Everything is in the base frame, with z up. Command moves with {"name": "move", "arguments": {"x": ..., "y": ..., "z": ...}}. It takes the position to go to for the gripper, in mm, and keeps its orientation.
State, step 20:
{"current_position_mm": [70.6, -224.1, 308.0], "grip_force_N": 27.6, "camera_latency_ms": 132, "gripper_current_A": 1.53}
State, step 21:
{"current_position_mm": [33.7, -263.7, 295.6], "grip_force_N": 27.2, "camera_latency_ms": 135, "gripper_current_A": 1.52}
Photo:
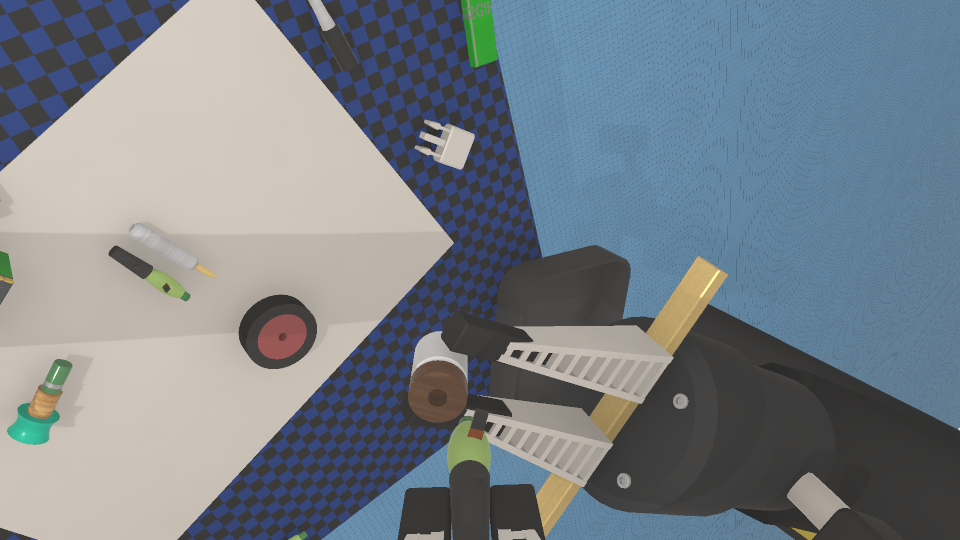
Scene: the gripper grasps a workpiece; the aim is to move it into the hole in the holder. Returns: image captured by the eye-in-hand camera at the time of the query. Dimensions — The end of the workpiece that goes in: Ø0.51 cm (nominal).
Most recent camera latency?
135 ms
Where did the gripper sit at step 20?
[70.6, -224.1, 308.0]
